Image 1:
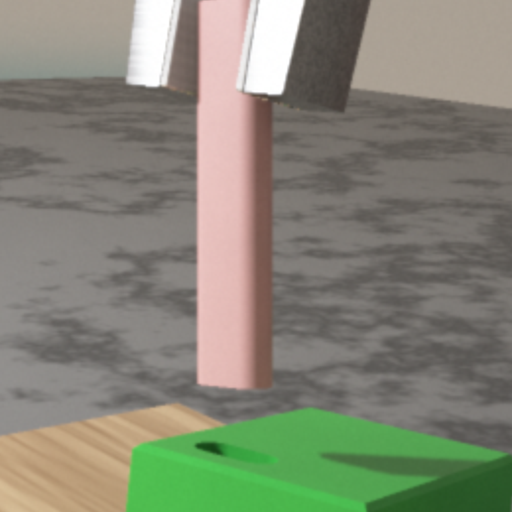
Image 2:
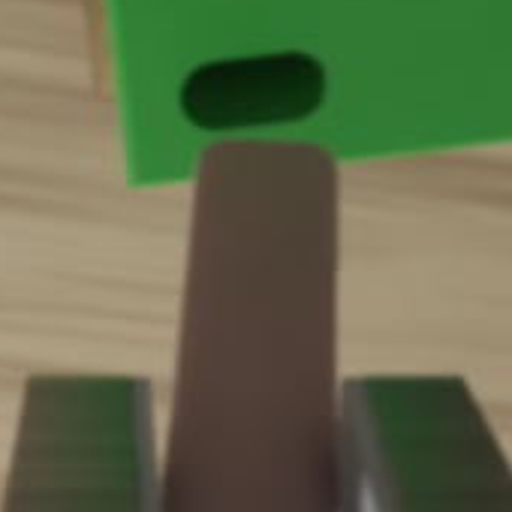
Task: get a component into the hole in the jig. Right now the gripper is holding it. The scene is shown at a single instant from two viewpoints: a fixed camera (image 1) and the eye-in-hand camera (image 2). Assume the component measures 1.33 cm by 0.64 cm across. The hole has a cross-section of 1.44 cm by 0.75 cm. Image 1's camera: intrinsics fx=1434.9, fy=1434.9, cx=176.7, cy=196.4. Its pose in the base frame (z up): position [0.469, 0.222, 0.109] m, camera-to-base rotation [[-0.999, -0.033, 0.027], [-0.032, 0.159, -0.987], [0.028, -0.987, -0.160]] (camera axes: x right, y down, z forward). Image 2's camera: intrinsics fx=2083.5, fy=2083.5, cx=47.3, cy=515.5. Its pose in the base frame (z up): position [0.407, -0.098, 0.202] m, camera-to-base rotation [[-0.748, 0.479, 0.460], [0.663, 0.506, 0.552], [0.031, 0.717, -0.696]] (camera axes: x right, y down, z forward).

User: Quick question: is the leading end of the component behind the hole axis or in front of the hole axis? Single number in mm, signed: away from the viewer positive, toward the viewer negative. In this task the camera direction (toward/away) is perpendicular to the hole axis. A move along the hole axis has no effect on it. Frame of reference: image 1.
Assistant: -2.0
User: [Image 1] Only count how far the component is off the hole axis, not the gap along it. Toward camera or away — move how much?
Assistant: 2.0 mm away from the camera.
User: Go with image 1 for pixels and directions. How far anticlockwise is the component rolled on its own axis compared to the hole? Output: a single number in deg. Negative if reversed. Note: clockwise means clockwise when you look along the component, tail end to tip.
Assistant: -8
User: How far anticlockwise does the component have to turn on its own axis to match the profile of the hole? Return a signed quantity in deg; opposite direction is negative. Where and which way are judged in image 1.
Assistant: 8
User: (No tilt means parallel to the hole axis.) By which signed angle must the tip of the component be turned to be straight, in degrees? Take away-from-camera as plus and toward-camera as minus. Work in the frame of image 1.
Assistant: +4°
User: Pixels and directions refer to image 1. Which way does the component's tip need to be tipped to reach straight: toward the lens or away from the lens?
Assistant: Away from the lens, by 4°.
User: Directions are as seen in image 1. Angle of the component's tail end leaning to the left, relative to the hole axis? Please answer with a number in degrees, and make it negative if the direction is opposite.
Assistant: 6
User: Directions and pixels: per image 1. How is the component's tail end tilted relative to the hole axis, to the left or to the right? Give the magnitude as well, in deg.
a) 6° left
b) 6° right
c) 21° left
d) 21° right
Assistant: a
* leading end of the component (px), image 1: [234, 384]
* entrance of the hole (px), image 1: [235, 452]
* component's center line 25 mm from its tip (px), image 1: [234, 224]
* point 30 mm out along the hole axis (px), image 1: [256, 264]
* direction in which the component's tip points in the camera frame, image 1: [0.00, 1.00, -0.01]
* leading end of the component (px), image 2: [266, 170]
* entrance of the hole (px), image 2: [253, 91]
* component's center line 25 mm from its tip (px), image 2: [258, 322]
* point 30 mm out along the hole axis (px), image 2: [286, 255]
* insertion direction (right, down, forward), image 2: [-0.01, -0.62, 0.78]
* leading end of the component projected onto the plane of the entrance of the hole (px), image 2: [255, 114]
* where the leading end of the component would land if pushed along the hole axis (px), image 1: [227, 454]
